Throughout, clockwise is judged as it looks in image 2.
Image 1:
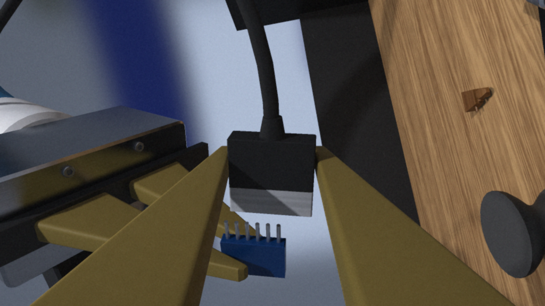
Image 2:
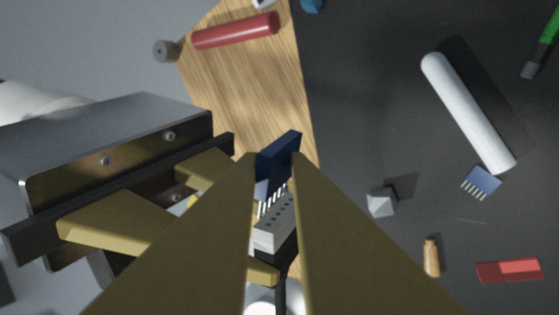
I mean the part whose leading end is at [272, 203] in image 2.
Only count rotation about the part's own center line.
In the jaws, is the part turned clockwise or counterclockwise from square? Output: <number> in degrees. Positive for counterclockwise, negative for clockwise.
-27

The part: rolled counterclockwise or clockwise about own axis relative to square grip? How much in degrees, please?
clockwise, 27°
